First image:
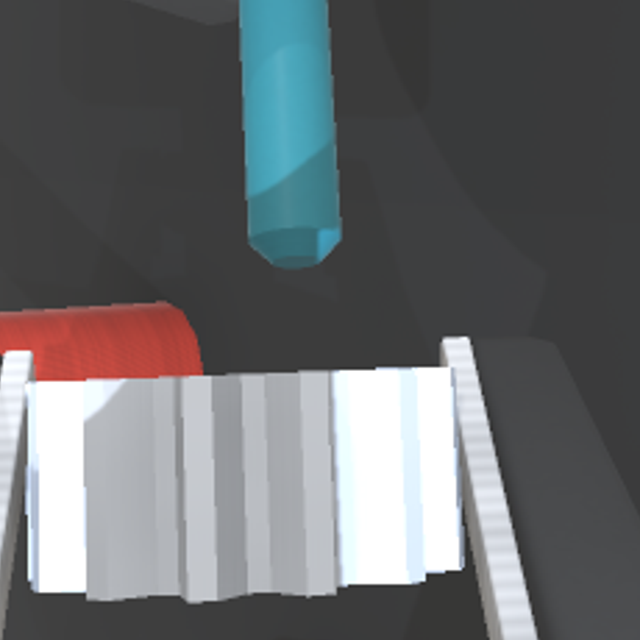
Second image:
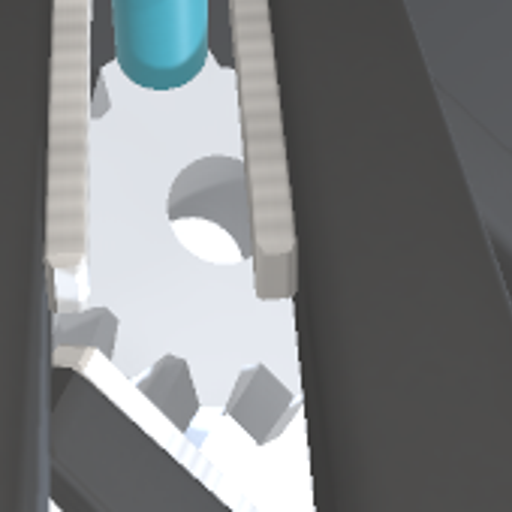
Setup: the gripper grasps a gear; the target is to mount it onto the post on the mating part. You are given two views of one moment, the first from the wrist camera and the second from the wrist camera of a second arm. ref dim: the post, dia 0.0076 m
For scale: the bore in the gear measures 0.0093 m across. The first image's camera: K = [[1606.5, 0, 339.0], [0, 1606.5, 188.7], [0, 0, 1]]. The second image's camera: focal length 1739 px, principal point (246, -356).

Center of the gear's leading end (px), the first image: (241, 375)
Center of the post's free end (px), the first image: (296, 261)
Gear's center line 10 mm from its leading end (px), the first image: (245, 510)
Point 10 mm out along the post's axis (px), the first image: (302, 382)
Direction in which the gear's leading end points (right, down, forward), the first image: [-0.04, -0.99, 0.12]
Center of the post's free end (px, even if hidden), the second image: (162, 60)
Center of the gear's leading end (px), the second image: (222, 208)
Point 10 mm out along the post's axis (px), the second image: (165, 120)
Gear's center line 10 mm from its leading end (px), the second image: (201, 251)
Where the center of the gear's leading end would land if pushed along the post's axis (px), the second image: (222, 146)
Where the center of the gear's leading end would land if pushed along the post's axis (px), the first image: (236, 237)
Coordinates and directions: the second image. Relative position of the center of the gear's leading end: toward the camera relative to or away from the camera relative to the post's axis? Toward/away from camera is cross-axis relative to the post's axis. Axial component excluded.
Toward
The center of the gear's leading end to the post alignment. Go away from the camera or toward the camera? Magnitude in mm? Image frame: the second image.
Away, 8.0 mm
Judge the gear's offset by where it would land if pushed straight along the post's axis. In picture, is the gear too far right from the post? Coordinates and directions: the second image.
Yes
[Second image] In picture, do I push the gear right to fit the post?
No
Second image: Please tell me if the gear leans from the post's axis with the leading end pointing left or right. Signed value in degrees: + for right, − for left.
+10
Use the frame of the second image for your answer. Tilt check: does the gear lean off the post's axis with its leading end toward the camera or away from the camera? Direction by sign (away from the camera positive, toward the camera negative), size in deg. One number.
-5
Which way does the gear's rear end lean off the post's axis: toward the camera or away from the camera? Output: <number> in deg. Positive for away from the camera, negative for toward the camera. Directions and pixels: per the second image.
+5
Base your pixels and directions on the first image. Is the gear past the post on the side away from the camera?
No
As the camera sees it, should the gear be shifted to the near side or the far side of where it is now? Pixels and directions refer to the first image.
the far side
